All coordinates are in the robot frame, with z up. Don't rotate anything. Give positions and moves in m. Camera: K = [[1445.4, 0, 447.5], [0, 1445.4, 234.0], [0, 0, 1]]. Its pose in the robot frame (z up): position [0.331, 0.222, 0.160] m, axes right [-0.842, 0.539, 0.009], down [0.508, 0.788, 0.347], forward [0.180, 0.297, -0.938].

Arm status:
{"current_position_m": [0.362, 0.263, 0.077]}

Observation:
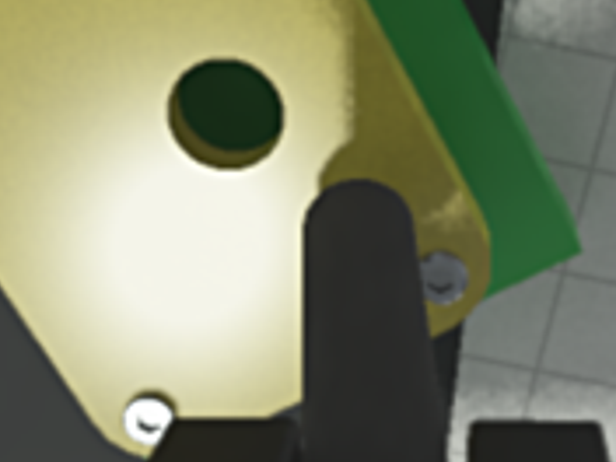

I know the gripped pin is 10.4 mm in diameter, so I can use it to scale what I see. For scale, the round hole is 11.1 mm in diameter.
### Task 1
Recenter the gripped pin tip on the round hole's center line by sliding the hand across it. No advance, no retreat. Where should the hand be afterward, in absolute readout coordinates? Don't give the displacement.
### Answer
[0.367, 0.249, 0.077]
